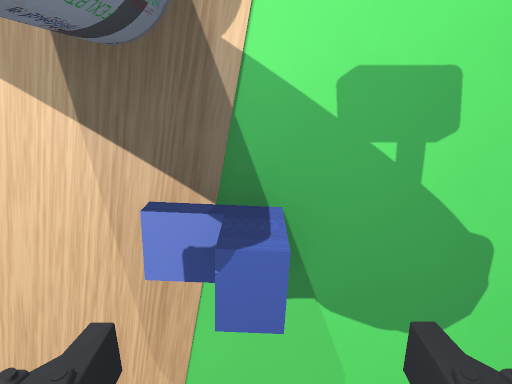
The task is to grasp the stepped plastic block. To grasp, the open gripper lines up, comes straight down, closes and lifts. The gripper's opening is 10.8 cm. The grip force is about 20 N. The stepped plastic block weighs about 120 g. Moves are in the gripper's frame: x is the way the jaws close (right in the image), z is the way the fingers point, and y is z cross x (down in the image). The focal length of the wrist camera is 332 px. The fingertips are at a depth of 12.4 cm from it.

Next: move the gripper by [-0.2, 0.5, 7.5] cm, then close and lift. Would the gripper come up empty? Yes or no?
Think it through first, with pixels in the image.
Open fingertips: [166, 260] and [347, 259]
Their height above the table: 2.0 cm
Way in: clear.
The fingers overlap it by 3.9 cm from their tips.
Width at the pads: 3.6 cm
Once gripped, the pads press on it about 10° from head-on.
Weight: about 120 g
Center of mass: [231, 256], 1.3 cm horizontally from the middle of where it's gripped
The pads can hold that.
Answer: No
